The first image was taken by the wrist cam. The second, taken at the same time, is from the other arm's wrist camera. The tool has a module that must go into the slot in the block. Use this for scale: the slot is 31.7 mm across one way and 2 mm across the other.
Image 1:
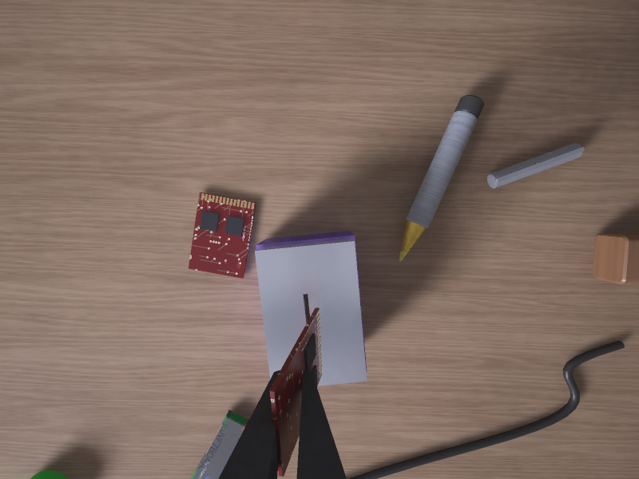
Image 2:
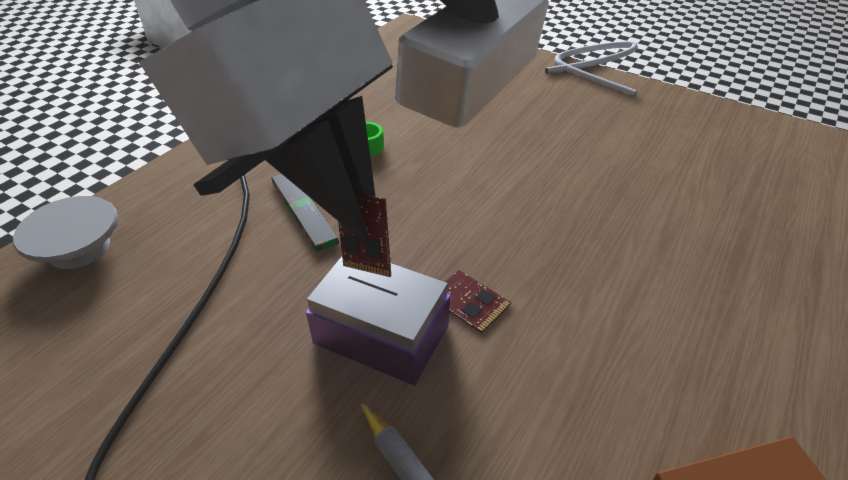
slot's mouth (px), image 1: (309, 328)
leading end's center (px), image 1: (318, 341)
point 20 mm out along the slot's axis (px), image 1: (307, 347)
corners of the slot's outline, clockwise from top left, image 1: (303, 294), (307, 293), (314, 361), (310, 361)
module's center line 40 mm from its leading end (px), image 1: (281, 425)
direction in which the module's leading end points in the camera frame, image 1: [0.27, -0.31, 0.91]
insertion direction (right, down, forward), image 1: [0.00, -0.10, 0.99]
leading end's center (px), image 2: (366, 271)
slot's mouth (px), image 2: (372, 285)
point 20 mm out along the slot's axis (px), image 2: (370, 260)
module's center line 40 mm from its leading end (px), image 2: (360, 201)
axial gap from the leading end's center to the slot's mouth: 16.3 mm
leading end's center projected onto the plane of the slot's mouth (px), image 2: (368, 291)
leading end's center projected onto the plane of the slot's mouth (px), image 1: (318, 326)
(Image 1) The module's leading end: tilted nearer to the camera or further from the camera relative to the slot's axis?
nearer
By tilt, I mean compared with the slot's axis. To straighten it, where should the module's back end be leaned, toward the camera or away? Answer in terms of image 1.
It should be leaned toward the camera.
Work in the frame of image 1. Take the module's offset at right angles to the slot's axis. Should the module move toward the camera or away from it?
away
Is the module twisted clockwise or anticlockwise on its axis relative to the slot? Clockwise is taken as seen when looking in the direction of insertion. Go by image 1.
clockwise
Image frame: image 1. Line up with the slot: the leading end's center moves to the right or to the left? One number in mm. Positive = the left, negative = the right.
4.5
